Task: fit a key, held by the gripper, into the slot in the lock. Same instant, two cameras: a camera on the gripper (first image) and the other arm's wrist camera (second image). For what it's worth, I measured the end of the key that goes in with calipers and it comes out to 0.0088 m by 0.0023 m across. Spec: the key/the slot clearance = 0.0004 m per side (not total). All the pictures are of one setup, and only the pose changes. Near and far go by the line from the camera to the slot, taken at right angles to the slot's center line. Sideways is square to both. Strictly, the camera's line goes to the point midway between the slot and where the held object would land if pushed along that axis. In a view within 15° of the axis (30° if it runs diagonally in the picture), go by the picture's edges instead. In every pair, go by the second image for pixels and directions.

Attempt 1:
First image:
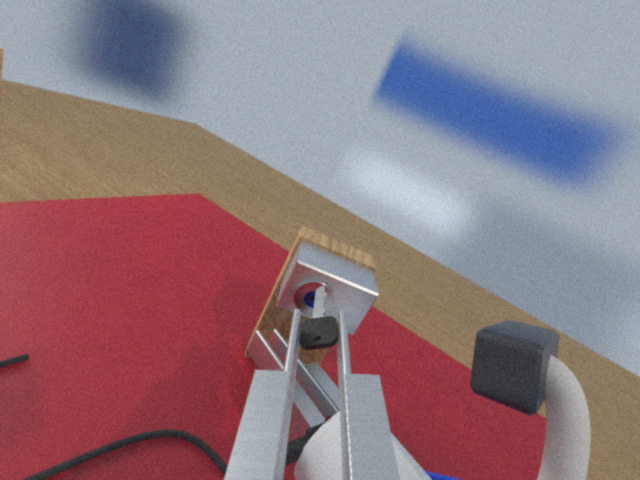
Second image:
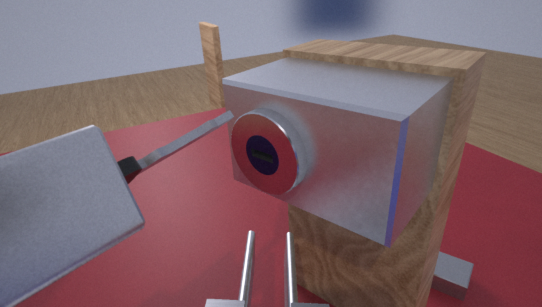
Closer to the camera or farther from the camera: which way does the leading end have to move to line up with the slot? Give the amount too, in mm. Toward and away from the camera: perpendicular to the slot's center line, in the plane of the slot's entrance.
9.3 mm farther
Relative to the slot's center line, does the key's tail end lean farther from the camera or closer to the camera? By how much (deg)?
3° farther
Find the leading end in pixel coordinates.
[230, 115]

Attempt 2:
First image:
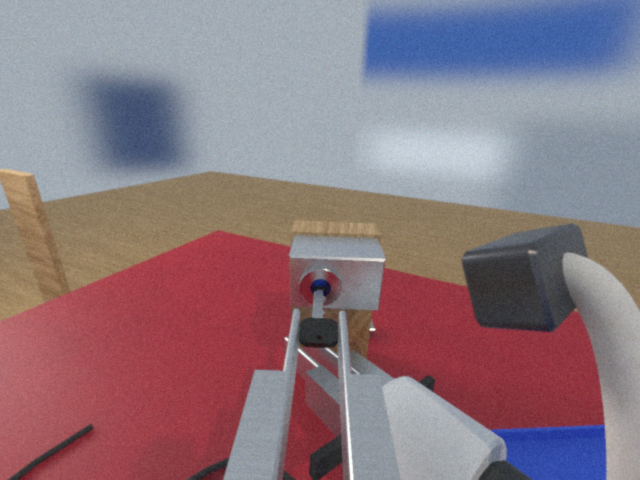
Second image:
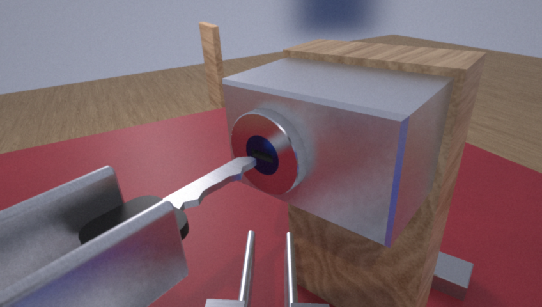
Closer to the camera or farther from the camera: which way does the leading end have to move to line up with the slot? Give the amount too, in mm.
0.0 mm
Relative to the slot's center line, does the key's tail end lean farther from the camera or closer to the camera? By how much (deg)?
0°
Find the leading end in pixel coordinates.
[253, 160]

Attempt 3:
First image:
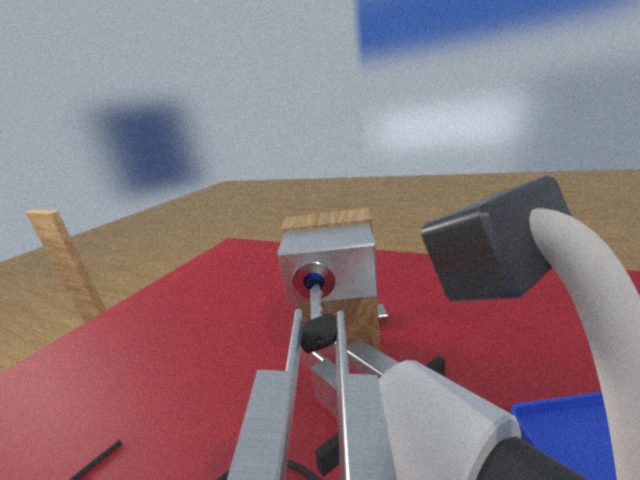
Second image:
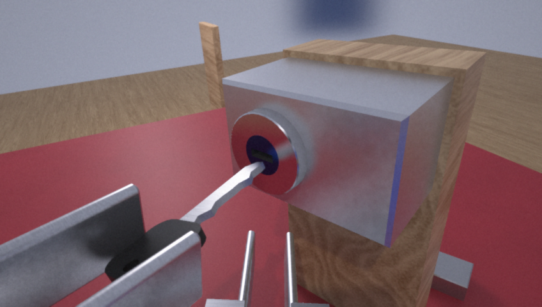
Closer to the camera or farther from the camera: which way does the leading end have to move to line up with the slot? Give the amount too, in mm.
0.8 mm farther
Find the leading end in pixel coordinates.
[261, 164]
